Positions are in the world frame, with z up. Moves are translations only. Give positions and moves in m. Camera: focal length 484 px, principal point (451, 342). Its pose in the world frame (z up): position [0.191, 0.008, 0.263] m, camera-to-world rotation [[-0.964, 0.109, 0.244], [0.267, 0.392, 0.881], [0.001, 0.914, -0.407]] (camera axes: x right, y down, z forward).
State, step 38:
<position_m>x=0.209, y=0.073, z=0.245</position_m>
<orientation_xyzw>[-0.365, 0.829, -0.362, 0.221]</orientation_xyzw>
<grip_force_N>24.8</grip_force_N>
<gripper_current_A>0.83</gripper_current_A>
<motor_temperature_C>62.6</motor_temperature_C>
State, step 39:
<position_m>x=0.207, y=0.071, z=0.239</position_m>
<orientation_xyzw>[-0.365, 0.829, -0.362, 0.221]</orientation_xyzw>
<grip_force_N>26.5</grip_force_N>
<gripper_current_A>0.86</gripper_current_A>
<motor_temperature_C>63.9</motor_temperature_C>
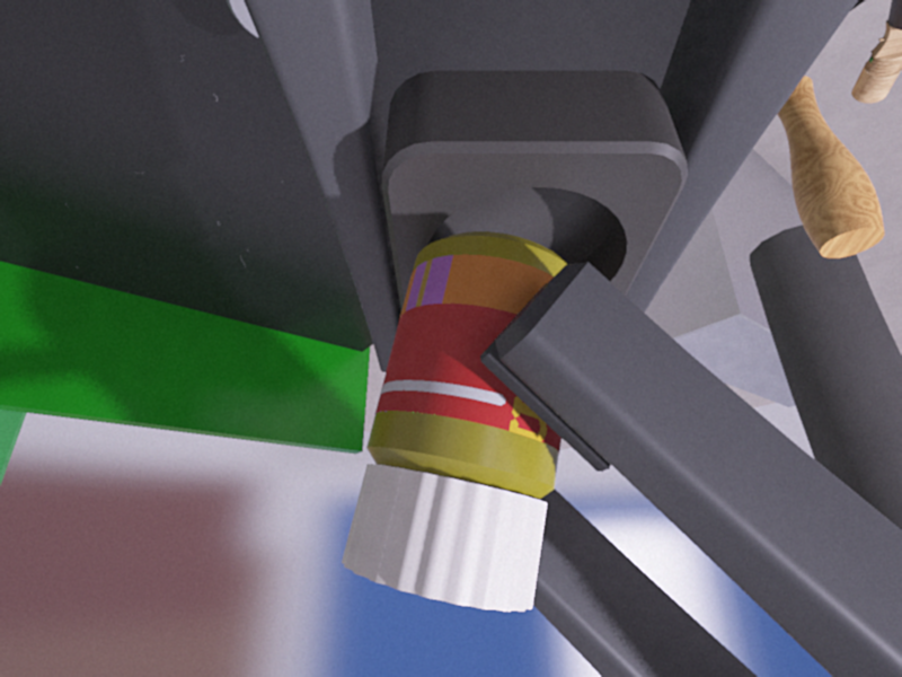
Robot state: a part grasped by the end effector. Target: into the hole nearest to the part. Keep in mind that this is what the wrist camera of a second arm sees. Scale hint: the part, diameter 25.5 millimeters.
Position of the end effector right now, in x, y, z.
x=0.207, y=0.071, z=0.239
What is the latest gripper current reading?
0.86 A
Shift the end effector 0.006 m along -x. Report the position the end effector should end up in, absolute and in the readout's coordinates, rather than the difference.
x=0.201, y=0.071, z=0.239
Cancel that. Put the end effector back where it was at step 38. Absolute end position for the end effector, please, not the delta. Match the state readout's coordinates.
x=0.209, y=0.073, z=0.245
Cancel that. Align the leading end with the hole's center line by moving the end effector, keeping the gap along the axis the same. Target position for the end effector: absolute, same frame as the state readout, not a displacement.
x=0.203, y=0.075, z=0.239
